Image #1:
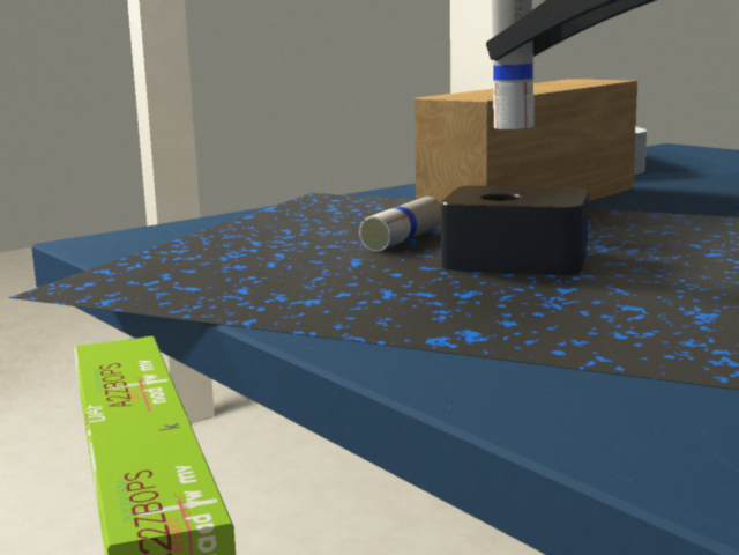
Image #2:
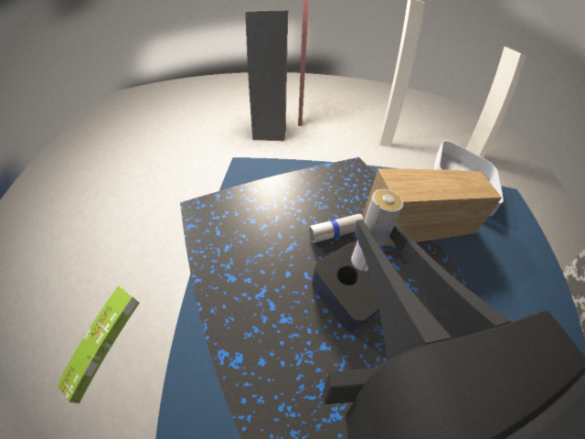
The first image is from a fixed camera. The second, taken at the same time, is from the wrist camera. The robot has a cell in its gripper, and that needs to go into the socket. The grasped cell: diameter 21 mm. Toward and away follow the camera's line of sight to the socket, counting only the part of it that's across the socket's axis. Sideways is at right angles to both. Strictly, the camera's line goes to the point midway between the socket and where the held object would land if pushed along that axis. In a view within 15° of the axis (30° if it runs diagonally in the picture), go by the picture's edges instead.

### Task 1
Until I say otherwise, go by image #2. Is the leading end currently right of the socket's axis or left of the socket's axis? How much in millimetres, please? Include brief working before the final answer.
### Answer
Leading end at (363, 260), socket at (348, 275)
Gap along the axis ≈ 37.5 mm
Pushed straight in, it lands at (353, 280)
Its miss has a component of 6.5 px right
Scale that way ≈ 1.01 px/mm
Offset = 6.5 / 1.01 = 6.4 mm
Answer: 6.4 mm right
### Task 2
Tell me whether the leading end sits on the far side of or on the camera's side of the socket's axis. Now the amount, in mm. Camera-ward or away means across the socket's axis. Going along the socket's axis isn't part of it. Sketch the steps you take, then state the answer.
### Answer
Image #2: leading end at (363, 260), socket at (348, 275)
Image #1: leading end at (514, 127), socket at (500, 197)
Let g be the gap along the axis, d the offset away from image #2's camera, and s the offset to the right in image #2
s ≈ 6.5 mm
In image #2 it looks 16.8 mm out along the axis: 0.51 g + 0.86 d - 0.02 s = 16.8
In image #1 it looks 36.8 mm out along the axis: 0.98 g + 0.17 d + 0.05 s = 36.8
Solving: g = 37.7 mm, d = -2.7 mm
Answer: 2.7 mm to the camera's side
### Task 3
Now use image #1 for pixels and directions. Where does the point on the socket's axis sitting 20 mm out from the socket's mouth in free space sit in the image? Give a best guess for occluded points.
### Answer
(500, 160)
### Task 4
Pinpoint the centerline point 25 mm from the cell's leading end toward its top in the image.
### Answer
(513, 79)
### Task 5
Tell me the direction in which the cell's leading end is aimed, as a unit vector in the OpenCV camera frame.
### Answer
[0.06, 0.97, 0.25]
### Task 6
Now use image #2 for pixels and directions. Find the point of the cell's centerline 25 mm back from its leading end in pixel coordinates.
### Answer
(371, 242)
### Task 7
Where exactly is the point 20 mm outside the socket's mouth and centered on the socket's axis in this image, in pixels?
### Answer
(352, 265)
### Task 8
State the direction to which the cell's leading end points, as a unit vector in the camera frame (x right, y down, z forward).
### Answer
[-0.01, 0.67, 0.74]
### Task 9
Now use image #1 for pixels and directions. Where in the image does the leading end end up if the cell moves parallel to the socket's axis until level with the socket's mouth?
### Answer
(513, 197)
